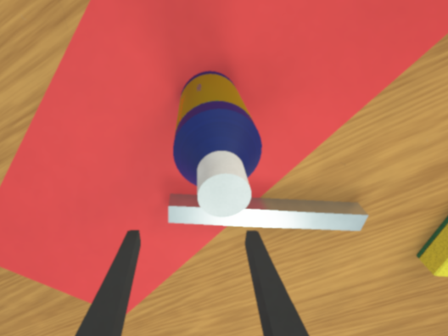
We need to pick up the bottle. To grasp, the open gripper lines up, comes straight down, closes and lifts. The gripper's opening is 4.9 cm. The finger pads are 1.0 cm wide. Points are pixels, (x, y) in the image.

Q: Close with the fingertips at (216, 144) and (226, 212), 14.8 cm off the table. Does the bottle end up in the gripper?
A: Yes.
